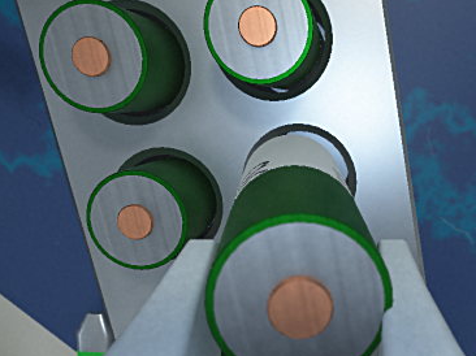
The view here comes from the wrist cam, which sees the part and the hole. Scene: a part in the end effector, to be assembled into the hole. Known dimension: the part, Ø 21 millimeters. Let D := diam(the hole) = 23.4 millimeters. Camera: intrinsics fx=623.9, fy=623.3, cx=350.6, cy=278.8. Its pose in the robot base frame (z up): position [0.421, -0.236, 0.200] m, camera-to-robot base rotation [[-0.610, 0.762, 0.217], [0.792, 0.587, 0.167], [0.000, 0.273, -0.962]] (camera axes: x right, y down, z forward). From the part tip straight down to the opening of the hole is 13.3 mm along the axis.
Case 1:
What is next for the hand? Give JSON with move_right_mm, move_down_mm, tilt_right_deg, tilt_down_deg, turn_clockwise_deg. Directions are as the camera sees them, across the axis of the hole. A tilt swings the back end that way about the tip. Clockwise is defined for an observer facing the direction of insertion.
{"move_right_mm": 0.5, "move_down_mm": 1.3, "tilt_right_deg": -6, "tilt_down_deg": -4, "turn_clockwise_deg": 0}
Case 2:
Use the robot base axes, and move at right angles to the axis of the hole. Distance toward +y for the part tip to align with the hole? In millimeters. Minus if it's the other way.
1
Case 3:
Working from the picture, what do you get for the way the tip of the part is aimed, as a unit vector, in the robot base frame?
[0.01, -0.12, -0.99]
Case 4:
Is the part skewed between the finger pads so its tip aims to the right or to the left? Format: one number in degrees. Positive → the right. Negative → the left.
-6
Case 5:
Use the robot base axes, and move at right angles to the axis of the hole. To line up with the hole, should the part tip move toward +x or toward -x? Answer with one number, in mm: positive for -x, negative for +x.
-1
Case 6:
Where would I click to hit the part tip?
[292, 183]
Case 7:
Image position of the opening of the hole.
[299, 182]
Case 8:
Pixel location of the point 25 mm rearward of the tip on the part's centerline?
[294, 210]
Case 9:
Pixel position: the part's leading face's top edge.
[291, 134]
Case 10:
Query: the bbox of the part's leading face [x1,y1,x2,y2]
[243, 134, 340, 230]
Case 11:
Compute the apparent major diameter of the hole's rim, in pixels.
100
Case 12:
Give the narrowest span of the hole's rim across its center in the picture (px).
97
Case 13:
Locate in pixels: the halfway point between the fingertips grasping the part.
[299, 256]
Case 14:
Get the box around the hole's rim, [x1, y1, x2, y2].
[250, 131, 348, 230]
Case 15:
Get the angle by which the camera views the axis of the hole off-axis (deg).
8
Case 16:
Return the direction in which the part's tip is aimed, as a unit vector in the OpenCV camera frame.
[-0.10, -0.34, 0.94]
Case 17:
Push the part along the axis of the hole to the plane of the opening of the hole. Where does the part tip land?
[297, 176]
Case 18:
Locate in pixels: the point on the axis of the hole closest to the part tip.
[294, 189]
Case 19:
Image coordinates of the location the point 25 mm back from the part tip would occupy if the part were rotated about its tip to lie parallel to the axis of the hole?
[279, 201]
